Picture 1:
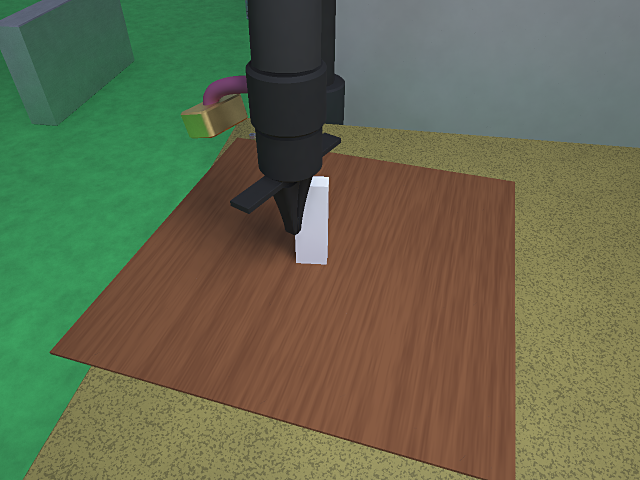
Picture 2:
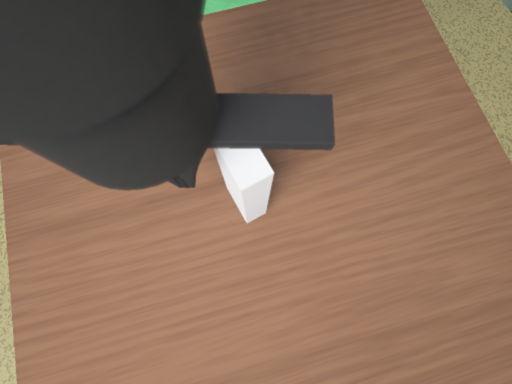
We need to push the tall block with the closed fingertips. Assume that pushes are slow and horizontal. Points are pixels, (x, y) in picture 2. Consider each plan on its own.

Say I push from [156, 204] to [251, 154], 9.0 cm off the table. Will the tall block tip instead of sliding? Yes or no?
Yes

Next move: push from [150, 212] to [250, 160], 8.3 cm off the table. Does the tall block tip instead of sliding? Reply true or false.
true

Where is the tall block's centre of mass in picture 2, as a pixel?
[244, 182]
